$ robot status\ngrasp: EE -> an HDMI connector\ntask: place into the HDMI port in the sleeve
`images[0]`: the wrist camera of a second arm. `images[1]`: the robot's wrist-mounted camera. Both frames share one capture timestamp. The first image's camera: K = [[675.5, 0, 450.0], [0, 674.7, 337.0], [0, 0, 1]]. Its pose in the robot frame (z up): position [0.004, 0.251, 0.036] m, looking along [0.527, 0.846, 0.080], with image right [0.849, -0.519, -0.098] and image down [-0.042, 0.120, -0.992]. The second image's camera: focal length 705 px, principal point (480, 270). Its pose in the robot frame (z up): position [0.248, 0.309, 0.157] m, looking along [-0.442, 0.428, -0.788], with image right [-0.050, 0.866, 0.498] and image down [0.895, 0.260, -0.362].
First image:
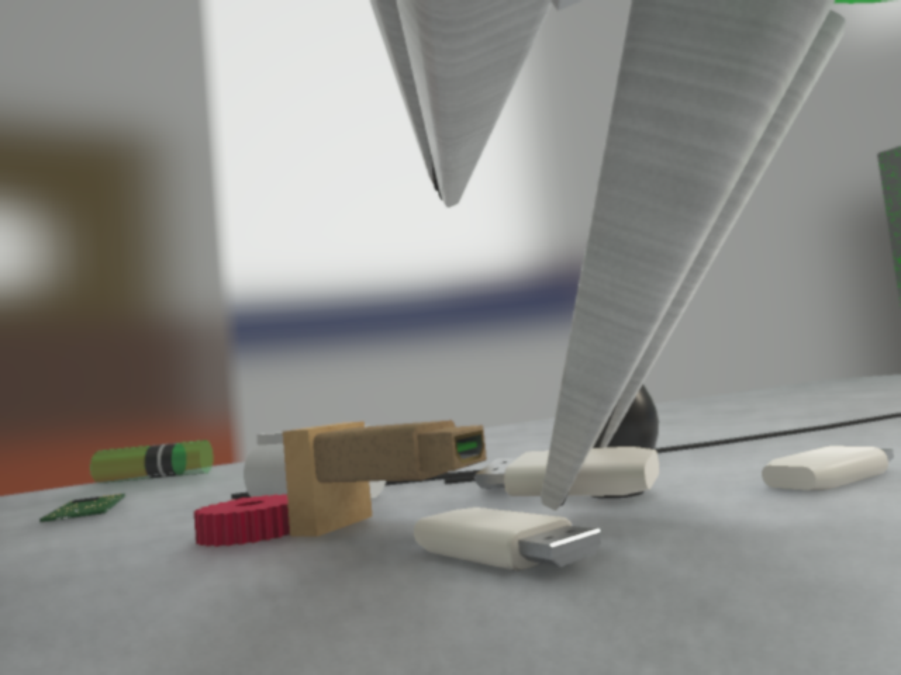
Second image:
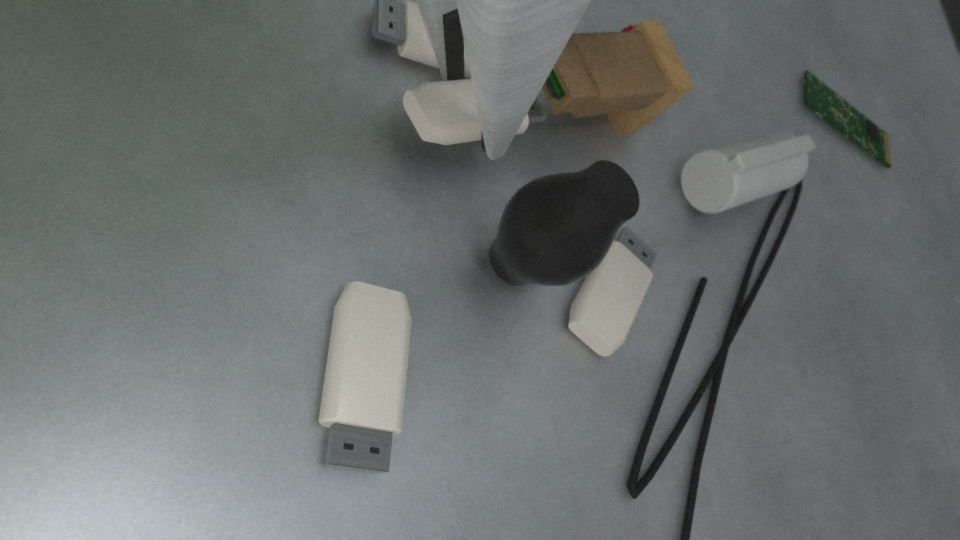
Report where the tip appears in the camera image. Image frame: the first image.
(486, 474)
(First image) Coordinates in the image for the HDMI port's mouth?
(470, 446)
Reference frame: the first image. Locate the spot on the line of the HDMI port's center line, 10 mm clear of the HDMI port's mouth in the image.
(504, 444)
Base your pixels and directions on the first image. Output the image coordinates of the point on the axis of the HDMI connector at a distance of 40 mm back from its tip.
(638, 469)
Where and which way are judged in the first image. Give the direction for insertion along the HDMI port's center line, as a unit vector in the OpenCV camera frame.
[-0.88, 0.12, 0.47]
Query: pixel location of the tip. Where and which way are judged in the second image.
(533, 102)
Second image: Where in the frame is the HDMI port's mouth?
(550, 78)
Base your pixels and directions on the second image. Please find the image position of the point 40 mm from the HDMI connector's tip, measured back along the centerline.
(426, 114)
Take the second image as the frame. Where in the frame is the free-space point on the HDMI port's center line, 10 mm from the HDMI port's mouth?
(525, 80)
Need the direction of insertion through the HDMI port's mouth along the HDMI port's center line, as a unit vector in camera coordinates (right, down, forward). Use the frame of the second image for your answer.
[0.77, -0.22, 0.59]
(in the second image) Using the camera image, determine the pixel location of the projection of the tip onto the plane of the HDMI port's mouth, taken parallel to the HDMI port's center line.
(539, 101)
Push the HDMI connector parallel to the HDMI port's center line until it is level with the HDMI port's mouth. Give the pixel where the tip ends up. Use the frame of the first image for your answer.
(478, 474)
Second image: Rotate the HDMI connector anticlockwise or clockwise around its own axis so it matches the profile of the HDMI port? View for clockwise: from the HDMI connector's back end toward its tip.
Clockwise
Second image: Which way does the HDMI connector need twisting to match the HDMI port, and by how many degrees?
Clockwise, 8.5°
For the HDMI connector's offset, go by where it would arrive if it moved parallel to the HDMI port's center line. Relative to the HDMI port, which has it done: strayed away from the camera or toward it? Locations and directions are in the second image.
away
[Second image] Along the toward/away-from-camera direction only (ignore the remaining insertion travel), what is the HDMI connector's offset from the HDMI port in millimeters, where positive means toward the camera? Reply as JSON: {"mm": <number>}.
{"mm": -5.4}
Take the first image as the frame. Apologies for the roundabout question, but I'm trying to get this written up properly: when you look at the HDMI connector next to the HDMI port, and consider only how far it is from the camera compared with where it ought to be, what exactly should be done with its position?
Move it closer to the camera
